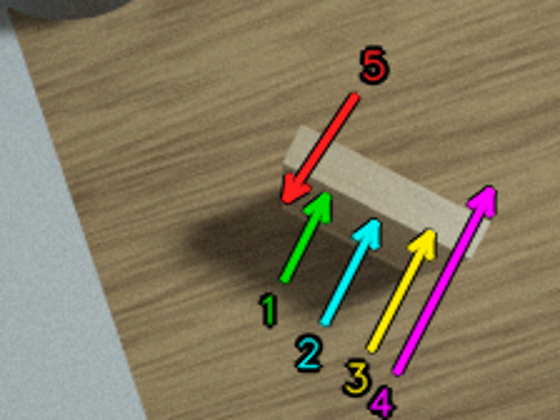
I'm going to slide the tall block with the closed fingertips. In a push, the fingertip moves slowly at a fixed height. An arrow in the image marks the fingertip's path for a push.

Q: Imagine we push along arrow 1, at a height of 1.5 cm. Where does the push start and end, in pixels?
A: From (284, 279) to (325, 197)

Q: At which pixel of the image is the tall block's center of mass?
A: (369, 214)

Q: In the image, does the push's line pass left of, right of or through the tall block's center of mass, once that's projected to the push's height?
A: Left of it

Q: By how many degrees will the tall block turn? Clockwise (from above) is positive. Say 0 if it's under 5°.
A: 20
